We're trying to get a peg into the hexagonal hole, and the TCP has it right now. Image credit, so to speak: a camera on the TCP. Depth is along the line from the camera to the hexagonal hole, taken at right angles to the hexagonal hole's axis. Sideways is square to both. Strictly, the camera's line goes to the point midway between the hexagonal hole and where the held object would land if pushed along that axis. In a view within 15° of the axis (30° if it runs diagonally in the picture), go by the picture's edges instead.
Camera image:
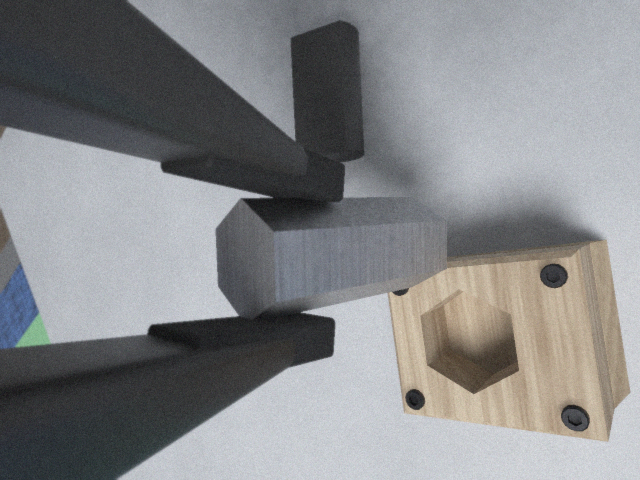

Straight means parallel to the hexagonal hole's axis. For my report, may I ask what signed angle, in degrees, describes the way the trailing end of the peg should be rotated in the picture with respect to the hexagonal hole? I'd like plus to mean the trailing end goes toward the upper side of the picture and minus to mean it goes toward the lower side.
-4°
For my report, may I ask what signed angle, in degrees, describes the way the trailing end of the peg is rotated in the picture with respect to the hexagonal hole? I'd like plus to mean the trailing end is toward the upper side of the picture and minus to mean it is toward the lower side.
+4°
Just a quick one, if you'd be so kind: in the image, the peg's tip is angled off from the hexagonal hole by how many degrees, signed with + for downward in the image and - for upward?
+4°
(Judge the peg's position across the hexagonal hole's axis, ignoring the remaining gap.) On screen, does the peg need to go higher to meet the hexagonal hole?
No
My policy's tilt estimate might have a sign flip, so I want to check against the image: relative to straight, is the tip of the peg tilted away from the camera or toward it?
The tip is tilted toward the camera.
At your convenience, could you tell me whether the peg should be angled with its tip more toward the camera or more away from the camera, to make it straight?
Away
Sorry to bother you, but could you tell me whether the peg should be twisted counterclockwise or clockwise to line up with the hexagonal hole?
Counterclockwise
